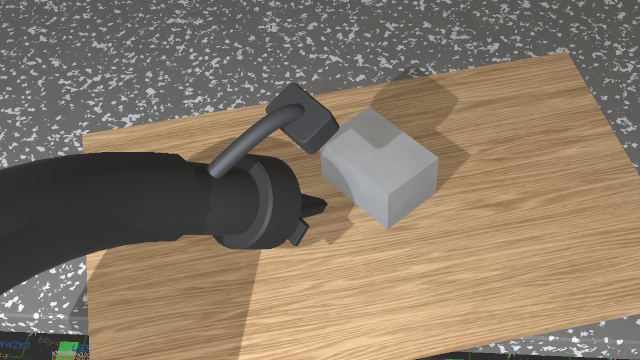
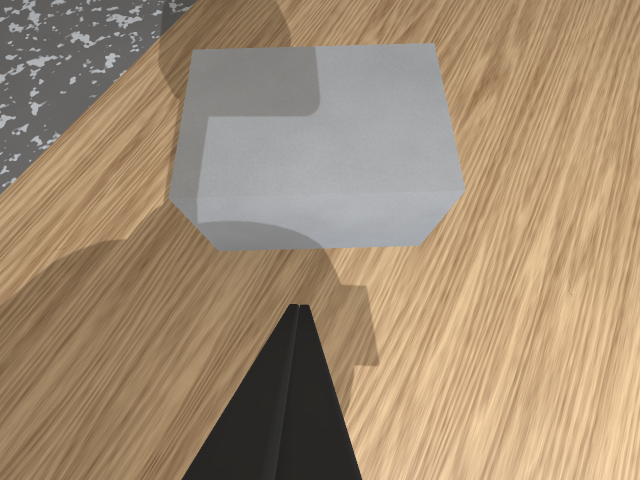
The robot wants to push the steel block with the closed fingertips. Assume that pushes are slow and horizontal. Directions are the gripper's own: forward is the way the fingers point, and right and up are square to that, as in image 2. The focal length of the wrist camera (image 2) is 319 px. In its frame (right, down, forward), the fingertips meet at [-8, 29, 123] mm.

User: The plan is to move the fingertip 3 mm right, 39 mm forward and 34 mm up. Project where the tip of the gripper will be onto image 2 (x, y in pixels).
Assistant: [313, 195]

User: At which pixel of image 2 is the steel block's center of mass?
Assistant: [316, 156]

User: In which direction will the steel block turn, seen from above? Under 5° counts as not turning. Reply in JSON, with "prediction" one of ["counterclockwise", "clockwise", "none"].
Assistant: {"prediction": "none"}
